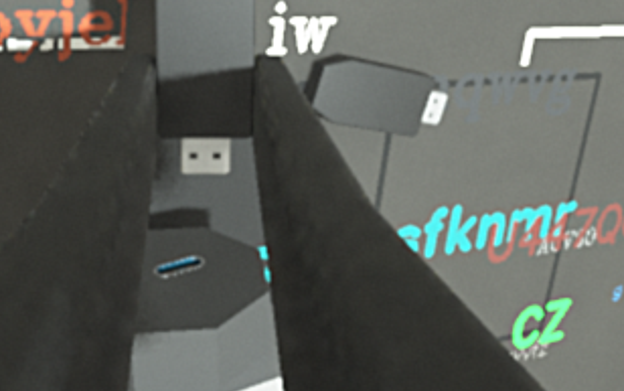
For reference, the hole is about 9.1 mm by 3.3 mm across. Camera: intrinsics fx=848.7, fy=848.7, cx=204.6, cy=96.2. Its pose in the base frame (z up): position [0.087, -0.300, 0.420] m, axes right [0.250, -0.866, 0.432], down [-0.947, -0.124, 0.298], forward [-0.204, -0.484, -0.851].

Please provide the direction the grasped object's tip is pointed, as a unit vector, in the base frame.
[-0.96, -0.28, 0.00]

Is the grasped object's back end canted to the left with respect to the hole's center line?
No

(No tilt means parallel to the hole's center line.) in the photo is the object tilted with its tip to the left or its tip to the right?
left

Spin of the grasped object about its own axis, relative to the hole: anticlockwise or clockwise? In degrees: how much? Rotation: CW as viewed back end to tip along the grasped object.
26° clockwise

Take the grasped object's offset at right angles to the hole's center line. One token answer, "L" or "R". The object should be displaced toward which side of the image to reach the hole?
L

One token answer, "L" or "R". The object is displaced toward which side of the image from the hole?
R

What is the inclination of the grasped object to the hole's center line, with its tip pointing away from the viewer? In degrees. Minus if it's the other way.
-1

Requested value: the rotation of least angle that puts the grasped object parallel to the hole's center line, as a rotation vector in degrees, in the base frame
[0, 0, 2]

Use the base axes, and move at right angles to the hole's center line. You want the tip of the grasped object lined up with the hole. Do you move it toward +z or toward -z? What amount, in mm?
14 mm -z

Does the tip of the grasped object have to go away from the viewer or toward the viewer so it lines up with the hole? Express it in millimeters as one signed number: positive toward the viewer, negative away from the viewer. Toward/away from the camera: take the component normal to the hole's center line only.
-13

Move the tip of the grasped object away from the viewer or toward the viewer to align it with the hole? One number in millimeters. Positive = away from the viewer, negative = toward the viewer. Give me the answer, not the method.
13
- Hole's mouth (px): [179, 266]
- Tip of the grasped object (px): [205, 171]
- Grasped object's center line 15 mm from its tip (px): [205, 85]
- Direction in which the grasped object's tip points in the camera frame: [0.00, 0.94, 0.33]
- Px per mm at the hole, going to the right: 5.3
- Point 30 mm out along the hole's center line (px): [171, 119]

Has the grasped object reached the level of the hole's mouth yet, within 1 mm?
No
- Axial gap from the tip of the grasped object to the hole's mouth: 26 mm
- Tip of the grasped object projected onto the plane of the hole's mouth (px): [210, 304]
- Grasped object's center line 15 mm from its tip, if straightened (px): [201, 85]
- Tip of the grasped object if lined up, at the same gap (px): [173, 141]
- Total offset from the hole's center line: 14 mm
